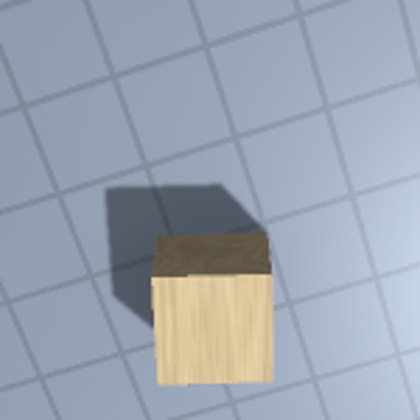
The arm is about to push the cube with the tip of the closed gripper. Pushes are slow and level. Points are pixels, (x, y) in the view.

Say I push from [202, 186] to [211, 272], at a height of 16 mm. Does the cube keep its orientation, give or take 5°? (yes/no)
yes
